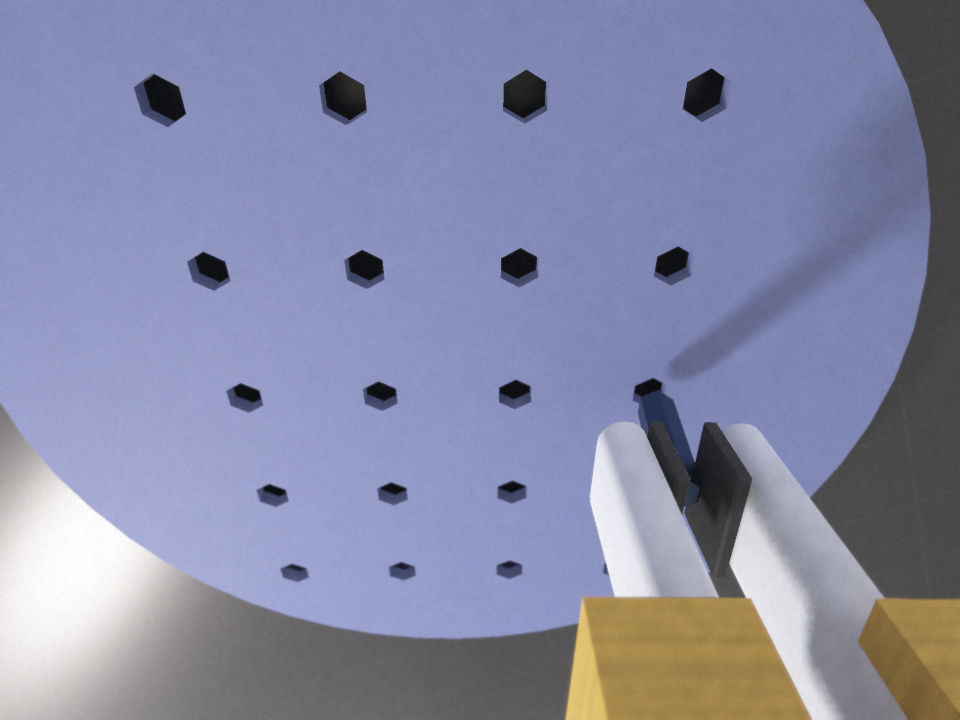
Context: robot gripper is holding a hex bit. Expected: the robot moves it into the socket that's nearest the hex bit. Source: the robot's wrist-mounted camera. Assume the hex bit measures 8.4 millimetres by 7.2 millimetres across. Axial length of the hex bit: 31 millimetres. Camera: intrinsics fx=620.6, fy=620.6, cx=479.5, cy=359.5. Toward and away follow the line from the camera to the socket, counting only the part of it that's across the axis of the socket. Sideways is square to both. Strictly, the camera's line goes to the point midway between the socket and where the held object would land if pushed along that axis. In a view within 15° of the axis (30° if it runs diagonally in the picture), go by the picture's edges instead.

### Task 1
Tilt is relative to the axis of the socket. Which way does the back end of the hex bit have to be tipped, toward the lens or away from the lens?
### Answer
Away from the lens

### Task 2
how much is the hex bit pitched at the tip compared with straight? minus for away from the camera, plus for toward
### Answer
-9°

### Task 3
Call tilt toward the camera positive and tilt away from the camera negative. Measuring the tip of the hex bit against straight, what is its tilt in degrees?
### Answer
-9°
